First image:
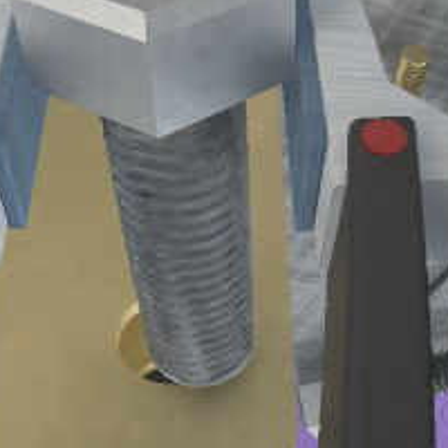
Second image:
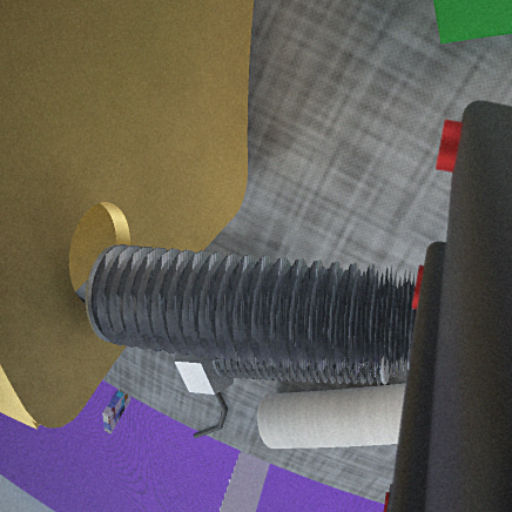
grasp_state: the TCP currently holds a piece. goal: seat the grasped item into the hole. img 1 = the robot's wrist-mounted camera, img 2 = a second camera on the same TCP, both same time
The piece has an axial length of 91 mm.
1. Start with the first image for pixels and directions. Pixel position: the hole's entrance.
(170,336)
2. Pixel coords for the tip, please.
(201,344)
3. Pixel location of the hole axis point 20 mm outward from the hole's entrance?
(164,282)
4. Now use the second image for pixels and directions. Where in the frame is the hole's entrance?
(102,254)
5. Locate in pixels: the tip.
(112,293)
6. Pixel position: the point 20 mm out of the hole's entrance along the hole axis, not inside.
(179,267)
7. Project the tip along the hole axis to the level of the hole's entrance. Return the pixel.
(98,290)
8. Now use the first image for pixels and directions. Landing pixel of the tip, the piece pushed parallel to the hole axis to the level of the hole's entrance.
(201,353)
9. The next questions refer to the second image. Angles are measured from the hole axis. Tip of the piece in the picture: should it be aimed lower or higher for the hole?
higher
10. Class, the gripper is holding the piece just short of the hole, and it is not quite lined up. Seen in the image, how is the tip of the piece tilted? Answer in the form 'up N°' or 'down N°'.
down 3°
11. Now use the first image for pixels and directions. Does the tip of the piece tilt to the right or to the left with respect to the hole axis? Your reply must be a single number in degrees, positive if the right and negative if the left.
+2
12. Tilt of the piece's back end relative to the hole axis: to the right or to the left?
left
